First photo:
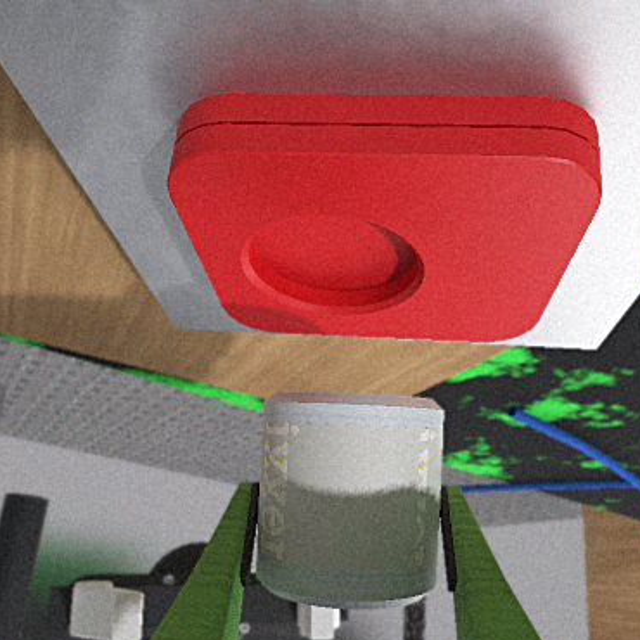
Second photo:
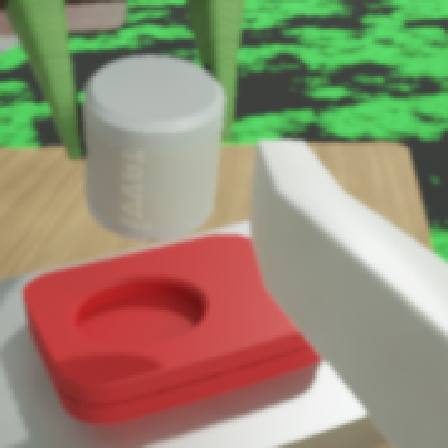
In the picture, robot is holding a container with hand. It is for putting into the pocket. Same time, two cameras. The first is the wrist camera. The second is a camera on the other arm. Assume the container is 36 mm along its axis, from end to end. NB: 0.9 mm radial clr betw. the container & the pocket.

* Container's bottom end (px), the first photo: (353, 396)
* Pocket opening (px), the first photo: (332, 271)
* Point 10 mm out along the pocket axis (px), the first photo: (328, 313)
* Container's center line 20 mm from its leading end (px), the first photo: (348, 500)
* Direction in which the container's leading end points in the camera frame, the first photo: [0.04, -1.00, 0.01]
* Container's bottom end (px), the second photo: (149, 203)
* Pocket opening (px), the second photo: (138, 308)
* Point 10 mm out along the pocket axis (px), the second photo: (135, 276)
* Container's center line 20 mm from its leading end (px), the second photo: (152, 141)
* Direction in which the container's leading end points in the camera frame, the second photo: [-0.02, 0.79, 0.61]
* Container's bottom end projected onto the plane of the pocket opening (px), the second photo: (158, 298)
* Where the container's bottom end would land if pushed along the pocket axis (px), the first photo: (363, 265)
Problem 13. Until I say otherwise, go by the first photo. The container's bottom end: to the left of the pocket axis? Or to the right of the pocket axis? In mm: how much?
6.5 mm right
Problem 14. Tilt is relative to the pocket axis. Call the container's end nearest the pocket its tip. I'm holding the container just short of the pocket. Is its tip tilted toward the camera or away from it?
Toward the camera.
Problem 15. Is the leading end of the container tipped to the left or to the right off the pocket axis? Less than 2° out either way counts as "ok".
Left
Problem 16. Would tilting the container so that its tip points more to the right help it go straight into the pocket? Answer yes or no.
yes
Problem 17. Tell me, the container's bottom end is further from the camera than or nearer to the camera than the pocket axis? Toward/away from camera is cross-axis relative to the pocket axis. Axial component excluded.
Nearer
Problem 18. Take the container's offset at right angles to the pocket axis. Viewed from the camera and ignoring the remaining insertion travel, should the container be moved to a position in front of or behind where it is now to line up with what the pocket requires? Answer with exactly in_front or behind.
behind
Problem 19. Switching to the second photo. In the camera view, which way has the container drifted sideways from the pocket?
To the right
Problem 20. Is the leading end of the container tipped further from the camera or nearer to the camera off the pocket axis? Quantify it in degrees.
17° further
